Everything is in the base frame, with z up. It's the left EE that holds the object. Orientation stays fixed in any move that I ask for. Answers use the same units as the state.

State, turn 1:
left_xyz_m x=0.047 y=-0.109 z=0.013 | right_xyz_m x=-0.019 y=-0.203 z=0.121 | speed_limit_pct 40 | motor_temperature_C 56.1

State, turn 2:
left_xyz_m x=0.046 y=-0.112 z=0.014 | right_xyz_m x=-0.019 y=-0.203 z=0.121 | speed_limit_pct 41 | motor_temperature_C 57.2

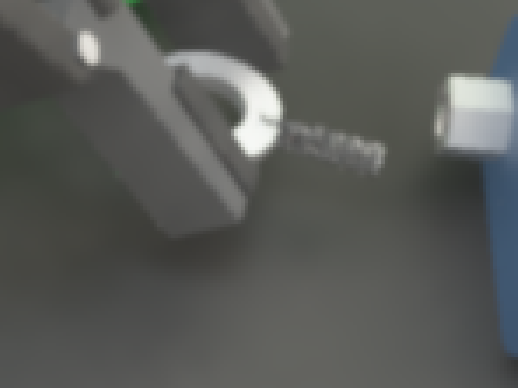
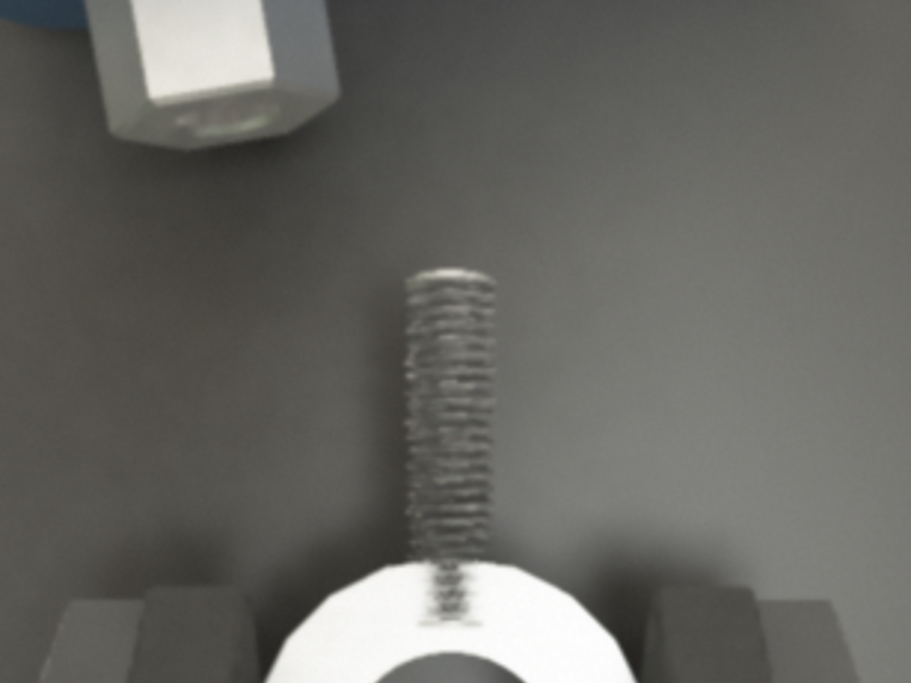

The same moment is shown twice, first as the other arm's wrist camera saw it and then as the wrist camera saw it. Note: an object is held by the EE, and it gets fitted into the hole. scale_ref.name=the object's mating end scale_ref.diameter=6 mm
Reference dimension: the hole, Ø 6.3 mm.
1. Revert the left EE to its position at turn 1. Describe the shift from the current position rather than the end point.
x=0.001 y=0.003 z=-0.001
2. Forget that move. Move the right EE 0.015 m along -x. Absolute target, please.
x=-0.034 y=-0.203 z=0.121
